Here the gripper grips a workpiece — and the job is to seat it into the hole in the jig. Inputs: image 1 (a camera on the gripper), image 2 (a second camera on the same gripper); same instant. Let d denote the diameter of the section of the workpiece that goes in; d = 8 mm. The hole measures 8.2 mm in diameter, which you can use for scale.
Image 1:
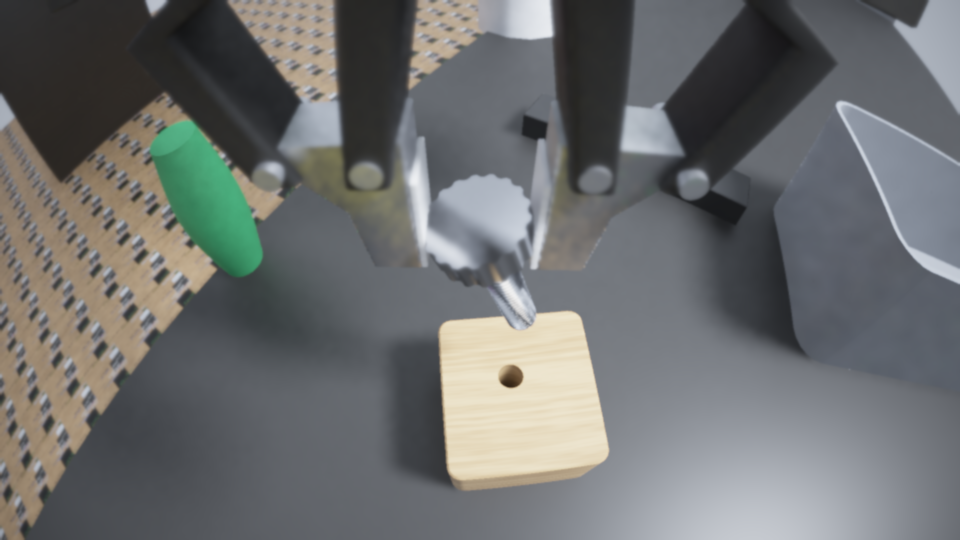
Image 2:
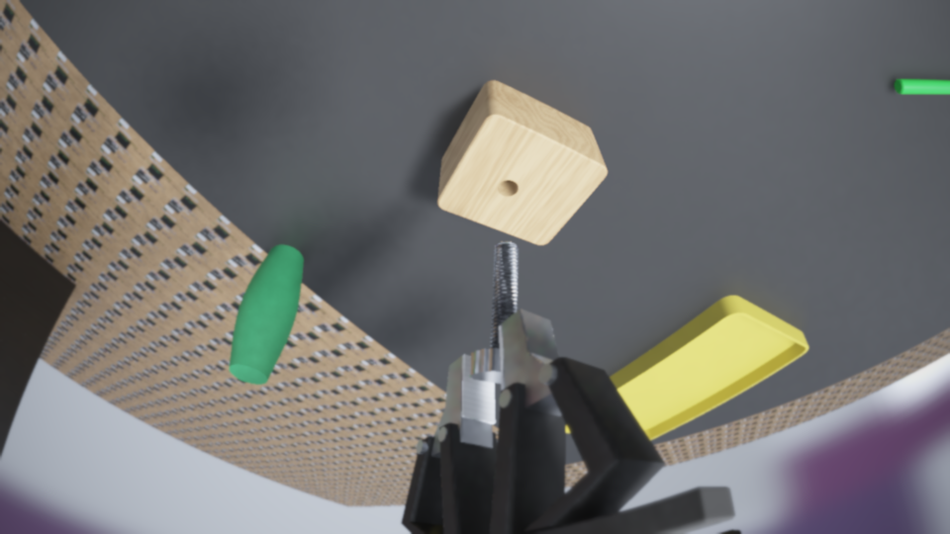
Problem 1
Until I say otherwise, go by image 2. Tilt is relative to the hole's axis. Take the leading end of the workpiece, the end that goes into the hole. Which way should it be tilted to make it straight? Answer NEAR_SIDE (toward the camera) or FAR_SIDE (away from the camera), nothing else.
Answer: FAR_SIDE
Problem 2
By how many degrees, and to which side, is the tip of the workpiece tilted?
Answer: 5° to the right
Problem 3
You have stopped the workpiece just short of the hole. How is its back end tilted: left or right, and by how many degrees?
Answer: Left, 5°
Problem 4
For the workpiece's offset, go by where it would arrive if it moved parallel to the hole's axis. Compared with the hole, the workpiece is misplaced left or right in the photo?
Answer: Left
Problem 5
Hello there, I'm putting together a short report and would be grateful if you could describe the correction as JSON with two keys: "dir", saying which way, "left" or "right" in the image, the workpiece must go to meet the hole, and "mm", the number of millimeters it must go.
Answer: {"dir": "right", "mm": 2.2}
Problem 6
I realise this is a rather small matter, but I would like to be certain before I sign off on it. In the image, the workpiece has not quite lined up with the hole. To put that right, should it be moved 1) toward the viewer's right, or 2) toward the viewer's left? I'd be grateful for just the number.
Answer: 1
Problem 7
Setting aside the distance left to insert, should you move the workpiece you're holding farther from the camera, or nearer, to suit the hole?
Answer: Farther
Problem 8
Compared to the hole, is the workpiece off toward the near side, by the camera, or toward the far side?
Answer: Toward the near side, 2.2 mm.
